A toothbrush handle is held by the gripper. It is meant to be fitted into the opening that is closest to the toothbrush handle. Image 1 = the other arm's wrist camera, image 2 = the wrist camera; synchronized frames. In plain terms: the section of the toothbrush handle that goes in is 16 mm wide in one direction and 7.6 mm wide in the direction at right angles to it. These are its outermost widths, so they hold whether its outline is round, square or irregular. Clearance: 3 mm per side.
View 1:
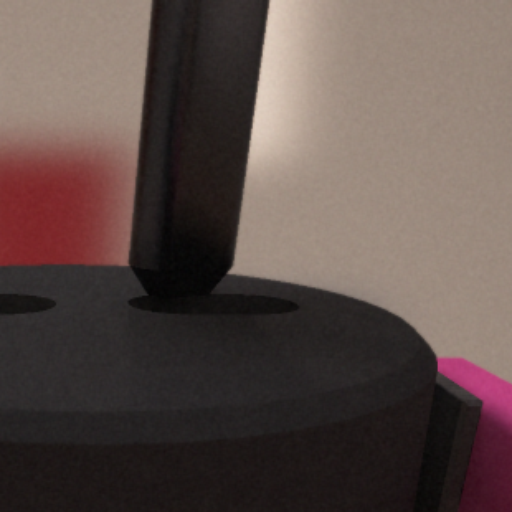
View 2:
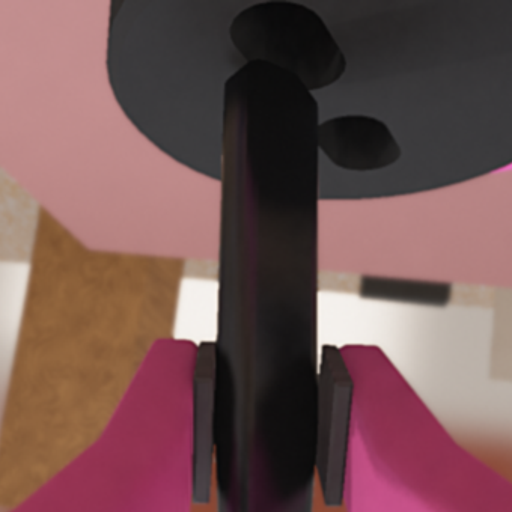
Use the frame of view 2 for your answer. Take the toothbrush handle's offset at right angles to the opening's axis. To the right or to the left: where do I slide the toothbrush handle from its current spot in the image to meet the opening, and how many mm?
To the right, 2.6 mm
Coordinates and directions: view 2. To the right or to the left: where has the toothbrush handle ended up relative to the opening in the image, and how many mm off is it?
To the left, 2.6 mm
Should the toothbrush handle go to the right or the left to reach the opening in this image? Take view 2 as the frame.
The right
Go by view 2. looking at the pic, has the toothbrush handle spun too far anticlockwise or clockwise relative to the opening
anticlockwise
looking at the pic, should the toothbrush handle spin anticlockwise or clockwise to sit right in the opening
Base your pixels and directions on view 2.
clockwise
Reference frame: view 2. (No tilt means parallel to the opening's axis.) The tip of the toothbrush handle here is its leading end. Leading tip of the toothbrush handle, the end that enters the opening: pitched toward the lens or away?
Away
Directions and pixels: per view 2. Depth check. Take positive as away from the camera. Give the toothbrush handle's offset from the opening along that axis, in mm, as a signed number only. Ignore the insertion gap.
+5.3
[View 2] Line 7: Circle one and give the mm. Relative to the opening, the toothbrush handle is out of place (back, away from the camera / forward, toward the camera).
Back, away from the camera, 5.3 mm
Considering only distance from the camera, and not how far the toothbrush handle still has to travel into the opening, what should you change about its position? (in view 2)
Move it closer to the camera
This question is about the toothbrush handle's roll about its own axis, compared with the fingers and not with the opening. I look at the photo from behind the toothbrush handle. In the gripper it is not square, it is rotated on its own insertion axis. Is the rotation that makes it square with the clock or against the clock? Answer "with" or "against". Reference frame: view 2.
against
